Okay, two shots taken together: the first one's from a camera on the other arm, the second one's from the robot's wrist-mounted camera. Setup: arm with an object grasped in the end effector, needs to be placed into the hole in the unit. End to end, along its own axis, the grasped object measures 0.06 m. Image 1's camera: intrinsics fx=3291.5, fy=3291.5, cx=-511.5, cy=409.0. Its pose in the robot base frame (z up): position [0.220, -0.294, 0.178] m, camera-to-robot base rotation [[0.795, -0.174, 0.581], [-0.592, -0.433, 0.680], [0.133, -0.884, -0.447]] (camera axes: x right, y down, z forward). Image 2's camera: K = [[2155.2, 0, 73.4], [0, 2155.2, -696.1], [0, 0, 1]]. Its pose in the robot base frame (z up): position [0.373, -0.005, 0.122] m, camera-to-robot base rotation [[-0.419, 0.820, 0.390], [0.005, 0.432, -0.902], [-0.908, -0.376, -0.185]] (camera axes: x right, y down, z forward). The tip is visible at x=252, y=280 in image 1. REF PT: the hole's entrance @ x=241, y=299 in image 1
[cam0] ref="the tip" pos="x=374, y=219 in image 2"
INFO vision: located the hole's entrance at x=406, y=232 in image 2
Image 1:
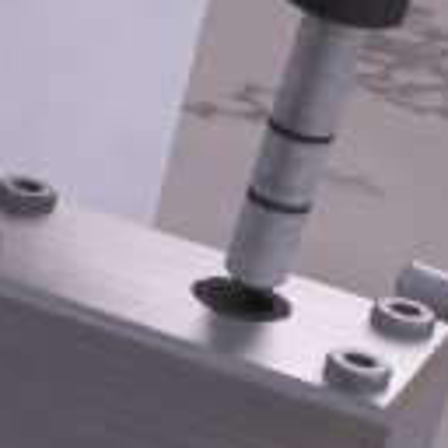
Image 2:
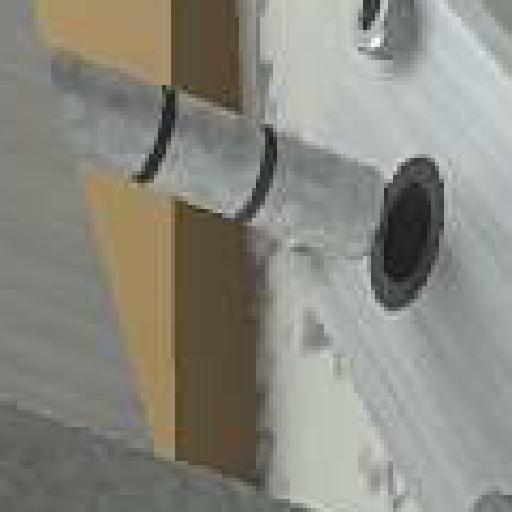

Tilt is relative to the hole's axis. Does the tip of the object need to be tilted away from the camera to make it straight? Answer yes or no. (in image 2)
yes

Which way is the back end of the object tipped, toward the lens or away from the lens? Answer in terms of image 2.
Away from the lens

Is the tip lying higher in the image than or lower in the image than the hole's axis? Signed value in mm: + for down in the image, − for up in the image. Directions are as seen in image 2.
-0.1

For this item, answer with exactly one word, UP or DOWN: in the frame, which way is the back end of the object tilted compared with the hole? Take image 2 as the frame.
UP

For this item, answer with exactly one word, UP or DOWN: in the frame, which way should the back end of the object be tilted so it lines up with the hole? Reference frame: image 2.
DOWN
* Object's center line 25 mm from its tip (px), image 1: x=326, y=51
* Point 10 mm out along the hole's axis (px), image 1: x=265, y=208
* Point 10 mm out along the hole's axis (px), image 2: x=276, y=188
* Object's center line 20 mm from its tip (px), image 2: x=109, y=118
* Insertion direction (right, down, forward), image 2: [0.91, 0.38, 0.18]
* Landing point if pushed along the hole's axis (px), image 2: x=403, y=229
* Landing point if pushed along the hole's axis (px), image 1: x=247, y=300

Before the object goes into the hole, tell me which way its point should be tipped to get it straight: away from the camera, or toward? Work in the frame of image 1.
Toward
